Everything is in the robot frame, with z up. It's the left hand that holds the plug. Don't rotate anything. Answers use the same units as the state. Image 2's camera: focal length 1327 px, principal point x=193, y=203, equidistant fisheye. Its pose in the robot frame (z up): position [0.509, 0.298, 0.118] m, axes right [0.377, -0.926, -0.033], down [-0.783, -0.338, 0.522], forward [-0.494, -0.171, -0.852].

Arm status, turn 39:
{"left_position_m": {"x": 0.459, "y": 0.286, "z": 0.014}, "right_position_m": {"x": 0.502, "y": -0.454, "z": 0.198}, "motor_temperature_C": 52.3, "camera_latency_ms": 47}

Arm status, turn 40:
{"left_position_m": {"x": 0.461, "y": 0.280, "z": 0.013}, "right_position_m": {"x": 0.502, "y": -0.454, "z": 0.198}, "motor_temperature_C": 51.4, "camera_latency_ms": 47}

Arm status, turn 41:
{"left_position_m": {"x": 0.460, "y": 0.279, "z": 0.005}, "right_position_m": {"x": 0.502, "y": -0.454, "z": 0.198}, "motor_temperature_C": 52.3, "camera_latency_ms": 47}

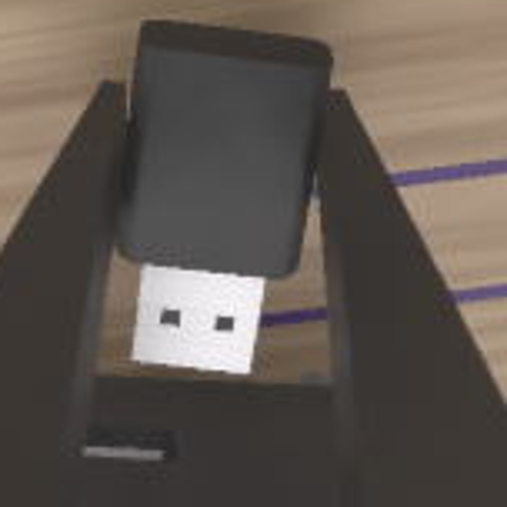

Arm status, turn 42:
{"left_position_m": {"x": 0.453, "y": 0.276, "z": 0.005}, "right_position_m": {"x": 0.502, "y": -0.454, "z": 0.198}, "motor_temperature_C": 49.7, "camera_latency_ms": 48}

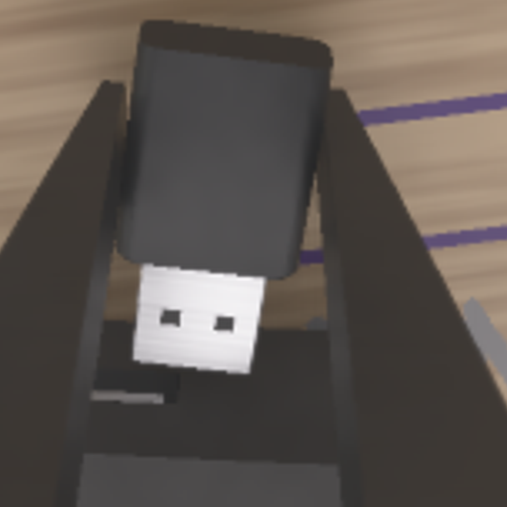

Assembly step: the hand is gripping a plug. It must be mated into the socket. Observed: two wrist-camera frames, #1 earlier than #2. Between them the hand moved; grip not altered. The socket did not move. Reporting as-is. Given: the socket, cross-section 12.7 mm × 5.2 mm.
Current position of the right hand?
{"x": 0.502, "y": -0.454, "z": 0.198}
